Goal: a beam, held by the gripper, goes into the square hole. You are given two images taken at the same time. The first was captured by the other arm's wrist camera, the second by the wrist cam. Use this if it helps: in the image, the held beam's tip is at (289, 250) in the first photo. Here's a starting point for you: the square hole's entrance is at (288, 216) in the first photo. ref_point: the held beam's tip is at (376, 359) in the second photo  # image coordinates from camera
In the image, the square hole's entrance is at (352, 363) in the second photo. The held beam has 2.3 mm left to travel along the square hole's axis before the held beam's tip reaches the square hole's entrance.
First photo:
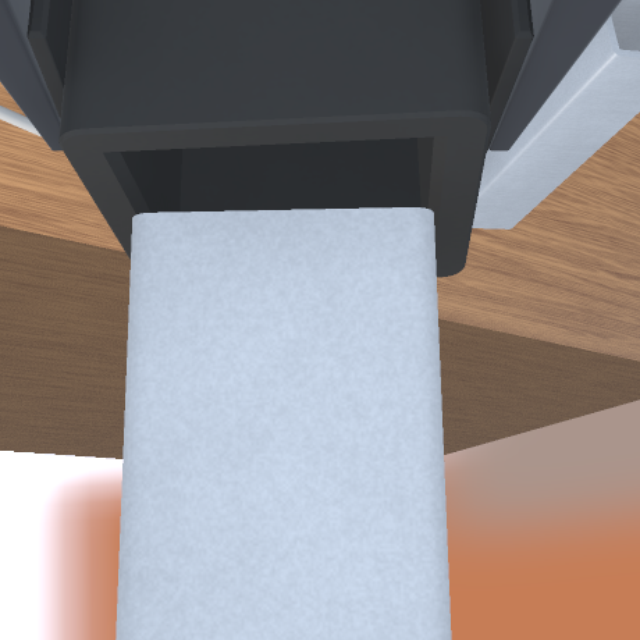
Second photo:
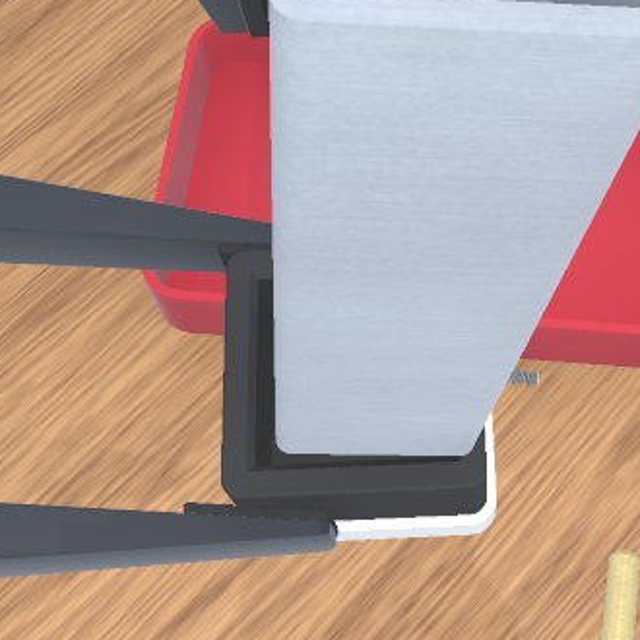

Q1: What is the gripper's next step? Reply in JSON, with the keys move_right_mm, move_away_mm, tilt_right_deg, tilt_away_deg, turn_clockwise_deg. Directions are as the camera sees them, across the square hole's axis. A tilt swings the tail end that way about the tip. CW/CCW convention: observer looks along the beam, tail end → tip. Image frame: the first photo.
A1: {"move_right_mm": -0.2, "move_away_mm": -4.0, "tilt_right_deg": 0, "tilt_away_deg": -8, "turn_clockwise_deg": -2}

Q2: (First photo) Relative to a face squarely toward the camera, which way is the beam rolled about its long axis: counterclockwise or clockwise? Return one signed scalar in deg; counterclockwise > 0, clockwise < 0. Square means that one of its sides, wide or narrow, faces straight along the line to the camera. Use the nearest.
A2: 3
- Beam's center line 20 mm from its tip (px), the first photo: (290, 431)
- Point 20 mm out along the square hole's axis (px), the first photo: (288, 396)
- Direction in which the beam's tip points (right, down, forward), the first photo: [0.00, -0.97, 0.26]
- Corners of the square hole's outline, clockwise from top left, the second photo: (256, 277), (445, 268), (453, 454), (253, 463)
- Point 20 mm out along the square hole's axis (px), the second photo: (340, 322)
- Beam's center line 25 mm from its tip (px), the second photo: (387, 306)
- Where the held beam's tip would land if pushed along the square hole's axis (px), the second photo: (377, 363)
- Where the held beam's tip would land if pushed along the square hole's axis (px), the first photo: (289, 231)
